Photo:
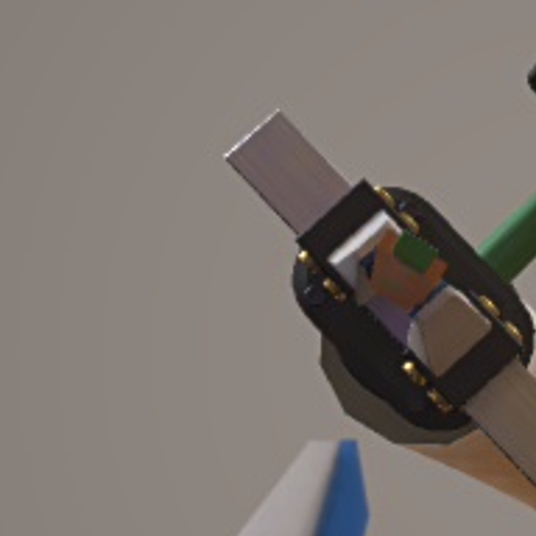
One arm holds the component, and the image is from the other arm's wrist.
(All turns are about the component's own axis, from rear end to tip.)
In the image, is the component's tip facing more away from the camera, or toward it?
toward

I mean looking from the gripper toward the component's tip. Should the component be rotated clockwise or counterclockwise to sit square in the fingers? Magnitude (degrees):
counterclockwise, 16°
